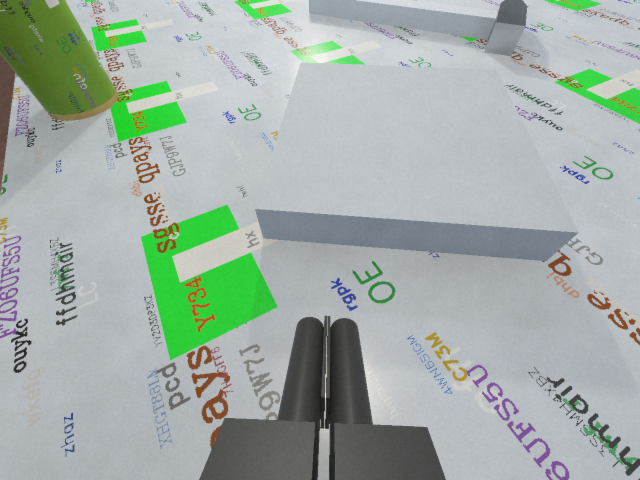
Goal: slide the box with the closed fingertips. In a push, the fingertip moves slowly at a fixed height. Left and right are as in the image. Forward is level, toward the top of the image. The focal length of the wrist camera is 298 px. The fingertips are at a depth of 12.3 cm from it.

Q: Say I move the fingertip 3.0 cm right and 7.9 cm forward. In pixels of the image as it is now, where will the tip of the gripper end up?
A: [378, 190]

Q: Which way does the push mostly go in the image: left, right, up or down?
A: up

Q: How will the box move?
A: It slides along with almost no turn.
